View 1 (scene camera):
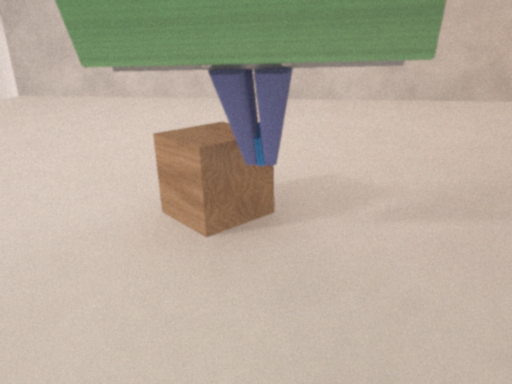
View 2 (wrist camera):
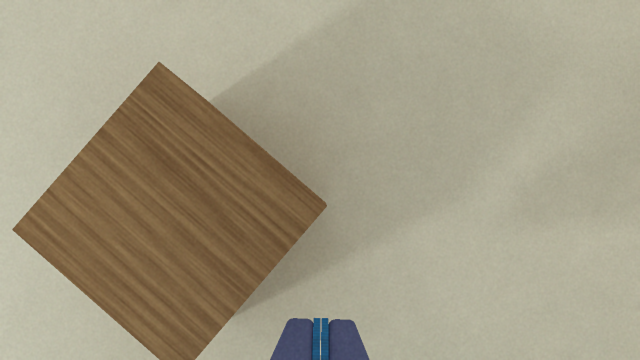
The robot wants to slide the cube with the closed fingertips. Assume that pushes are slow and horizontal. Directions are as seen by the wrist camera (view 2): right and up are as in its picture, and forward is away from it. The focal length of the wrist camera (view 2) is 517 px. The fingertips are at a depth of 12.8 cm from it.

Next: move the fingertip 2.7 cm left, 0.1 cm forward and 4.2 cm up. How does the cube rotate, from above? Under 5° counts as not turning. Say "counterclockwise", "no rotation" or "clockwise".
counterclockwise

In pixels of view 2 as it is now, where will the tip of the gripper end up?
[213, 172]

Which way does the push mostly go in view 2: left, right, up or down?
up

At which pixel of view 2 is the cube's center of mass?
[196, 213]
